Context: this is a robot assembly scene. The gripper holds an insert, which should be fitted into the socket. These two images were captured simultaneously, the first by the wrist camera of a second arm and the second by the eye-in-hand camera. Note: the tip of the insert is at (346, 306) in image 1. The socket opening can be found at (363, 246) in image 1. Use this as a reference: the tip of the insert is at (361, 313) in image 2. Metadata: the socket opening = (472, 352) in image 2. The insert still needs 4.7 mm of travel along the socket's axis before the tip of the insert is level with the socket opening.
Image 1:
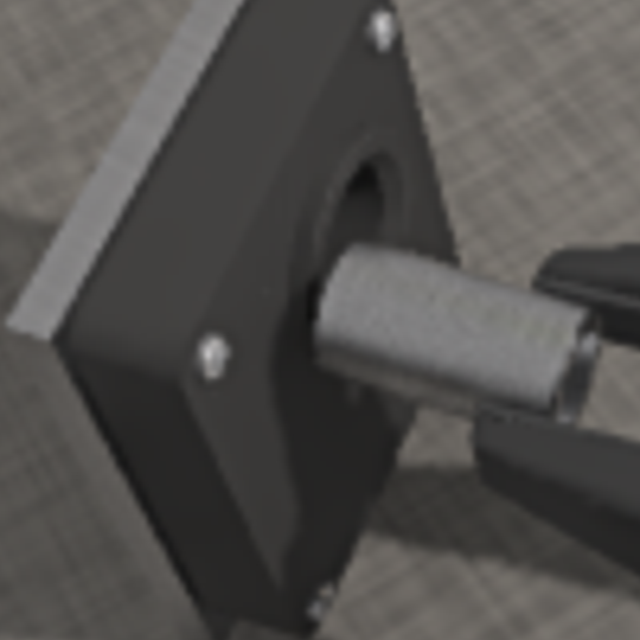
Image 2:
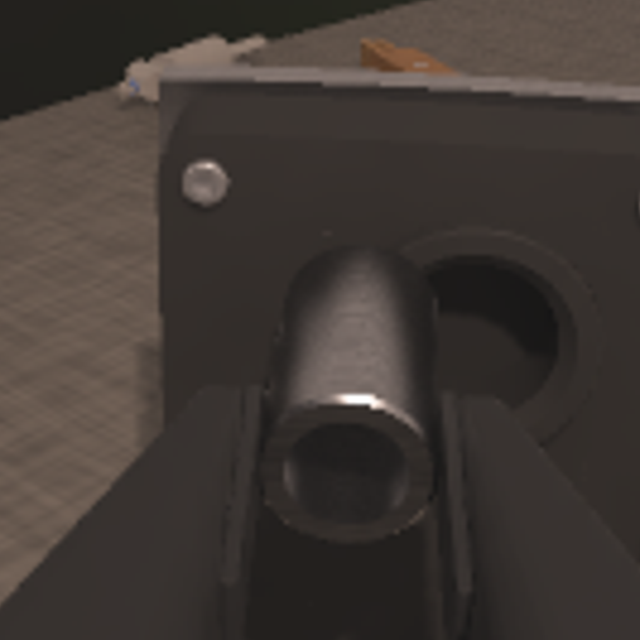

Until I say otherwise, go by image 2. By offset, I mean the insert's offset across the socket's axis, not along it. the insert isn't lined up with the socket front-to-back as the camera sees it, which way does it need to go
back, away from the camera
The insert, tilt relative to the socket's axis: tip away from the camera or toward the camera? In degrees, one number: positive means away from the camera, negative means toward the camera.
-3
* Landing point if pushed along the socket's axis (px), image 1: (312, 297)
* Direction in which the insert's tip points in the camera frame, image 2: [0.01, -0.58, 0.82]
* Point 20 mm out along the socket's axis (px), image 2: (483, 443)
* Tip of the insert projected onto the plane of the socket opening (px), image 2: (361, 294)
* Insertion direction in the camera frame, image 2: [-0.03, -0.53, 0.85]
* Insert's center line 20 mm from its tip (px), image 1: (498, 354)
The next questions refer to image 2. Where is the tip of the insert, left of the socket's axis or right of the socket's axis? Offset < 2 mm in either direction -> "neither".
Left
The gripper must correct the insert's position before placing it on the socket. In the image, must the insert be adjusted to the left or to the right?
To the right
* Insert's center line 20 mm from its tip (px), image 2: (352, 413)
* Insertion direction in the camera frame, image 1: [-0.94, -0.17, 0.30]
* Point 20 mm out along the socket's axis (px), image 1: (509, 281)
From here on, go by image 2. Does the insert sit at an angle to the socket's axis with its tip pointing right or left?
Right
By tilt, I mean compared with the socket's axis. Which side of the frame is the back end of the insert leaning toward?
Left
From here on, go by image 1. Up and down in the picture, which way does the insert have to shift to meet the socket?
Up
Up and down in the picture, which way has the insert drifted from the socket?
Down
